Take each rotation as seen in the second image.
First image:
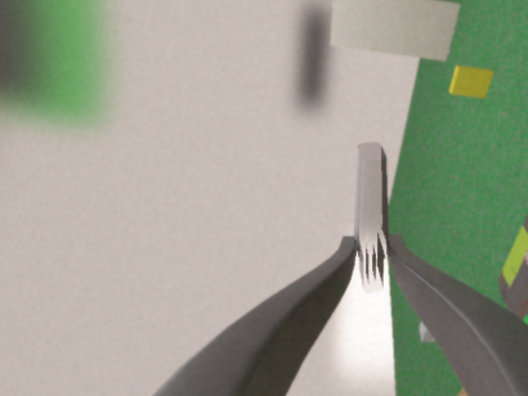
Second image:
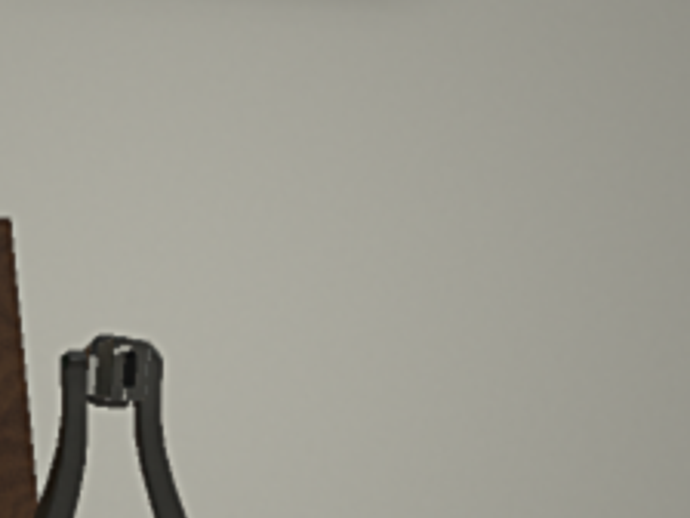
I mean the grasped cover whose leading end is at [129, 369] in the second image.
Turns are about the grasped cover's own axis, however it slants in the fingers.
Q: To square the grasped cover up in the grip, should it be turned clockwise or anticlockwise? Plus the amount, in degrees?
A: 11° anticlockwise
